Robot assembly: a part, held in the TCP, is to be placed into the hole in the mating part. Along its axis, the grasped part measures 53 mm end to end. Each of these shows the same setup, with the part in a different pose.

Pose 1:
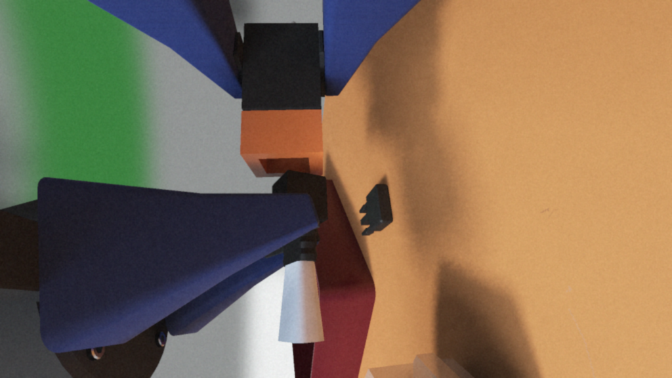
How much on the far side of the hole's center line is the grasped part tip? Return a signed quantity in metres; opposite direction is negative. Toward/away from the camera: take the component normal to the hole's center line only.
0.0098
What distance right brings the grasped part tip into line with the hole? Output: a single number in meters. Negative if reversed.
-0.0042
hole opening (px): [286, 166]
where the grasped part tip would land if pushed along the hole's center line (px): [298, 174]
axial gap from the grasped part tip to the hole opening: 0.0022 m

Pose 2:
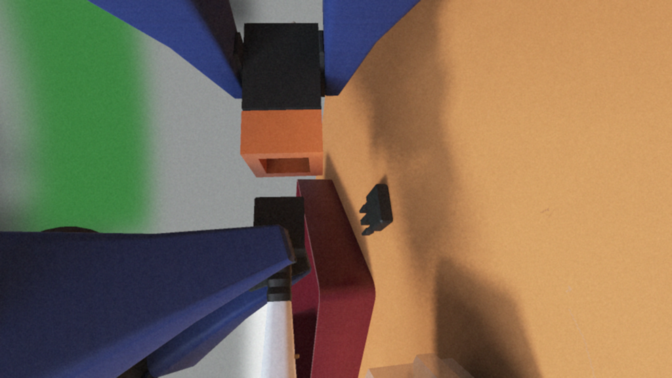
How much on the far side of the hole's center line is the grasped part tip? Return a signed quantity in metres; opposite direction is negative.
0.0000
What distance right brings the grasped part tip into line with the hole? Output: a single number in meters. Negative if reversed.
0.0017
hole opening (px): [286, 166]
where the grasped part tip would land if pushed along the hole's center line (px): [280, 166]
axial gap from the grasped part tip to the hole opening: 0.0129 m

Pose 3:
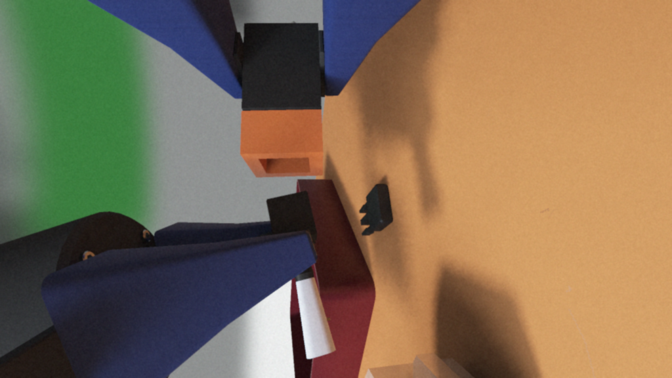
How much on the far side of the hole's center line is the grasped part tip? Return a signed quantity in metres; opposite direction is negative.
0.0163
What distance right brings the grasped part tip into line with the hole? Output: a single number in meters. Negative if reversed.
-0.0005
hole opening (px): [286, 166]
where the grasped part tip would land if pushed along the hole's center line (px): [287, 179]
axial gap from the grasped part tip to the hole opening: 0.0081 m

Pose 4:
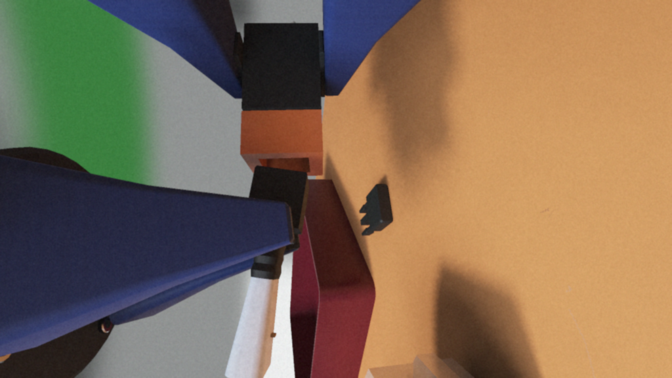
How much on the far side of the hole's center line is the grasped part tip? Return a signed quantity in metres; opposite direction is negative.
-0.0089
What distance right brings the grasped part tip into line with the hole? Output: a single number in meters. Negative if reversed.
0.0006
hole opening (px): [286, 166]
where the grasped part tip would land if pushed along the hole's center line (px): [284, 156]
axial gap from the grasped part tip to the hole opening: 0.0061 m

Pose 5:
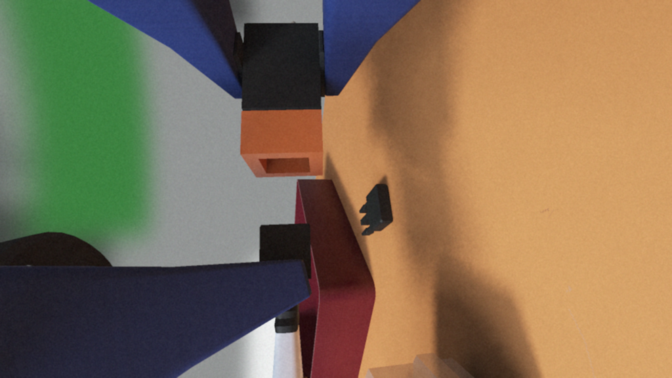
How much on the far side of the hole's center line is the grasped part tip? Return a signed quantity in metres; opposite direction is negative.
-0.0001
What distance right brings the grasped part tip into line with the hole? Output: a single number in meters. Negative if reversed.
-0.0001
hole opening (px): [286, 166]
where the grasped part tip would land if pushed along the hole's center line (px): [286, 166]
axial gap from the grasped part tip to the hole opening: 0.0204 m

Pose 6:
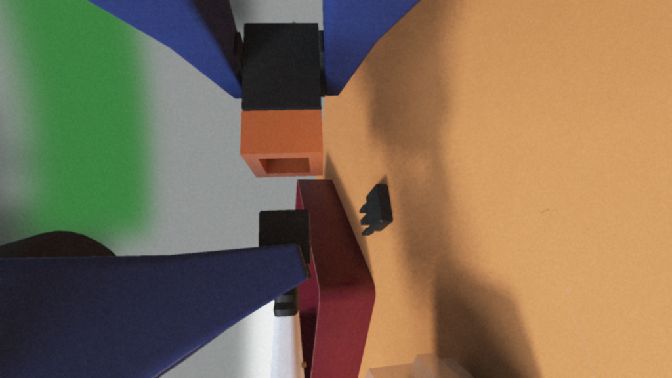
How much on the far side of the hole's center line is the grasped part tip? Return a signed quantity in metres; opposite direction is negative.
0.0000
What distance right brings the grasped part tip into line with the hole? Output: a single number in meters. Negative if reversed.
0.0000
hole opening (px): [286, 166]
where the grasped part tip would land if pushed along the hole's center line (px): [286, 166]
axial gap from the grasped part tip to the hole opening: 0.0162 m

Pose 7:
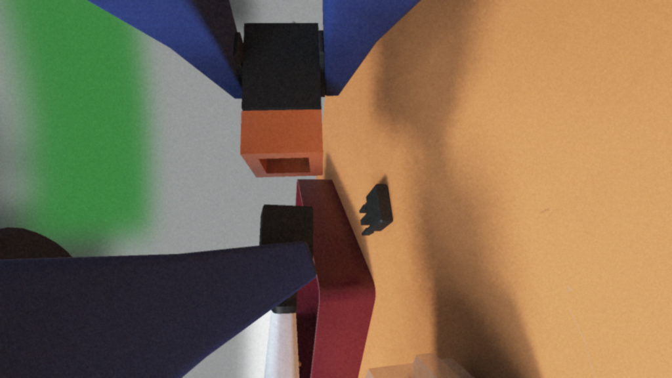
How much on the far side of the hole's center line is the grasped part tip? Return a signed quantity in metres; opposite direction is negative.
-0.0019
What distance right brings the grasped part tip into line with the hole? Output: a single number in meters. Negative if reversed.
0.0002
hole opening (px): [286, 166]
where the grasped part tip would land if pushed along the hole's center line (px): [285, 164]
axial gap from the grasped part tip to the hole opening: 0.0153 m

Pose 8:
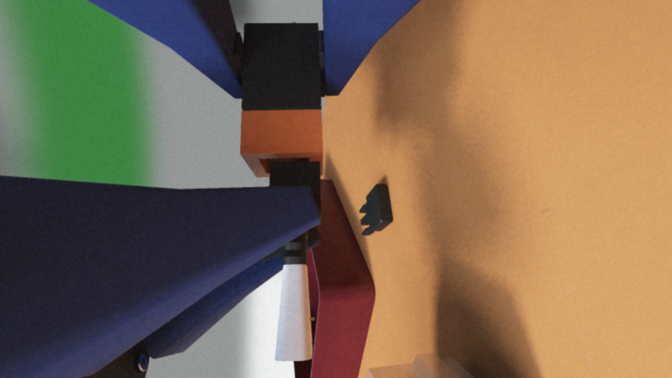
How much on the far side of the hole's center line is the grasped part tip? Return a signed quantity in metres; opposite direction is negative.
-0.0048
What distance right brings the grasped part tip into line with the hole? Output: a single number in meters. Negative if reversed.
-0.0034
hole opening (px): [286, 166]
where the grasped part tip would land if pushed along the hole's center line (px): [296, 161]
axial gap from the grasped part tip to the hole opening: 0.0029 m
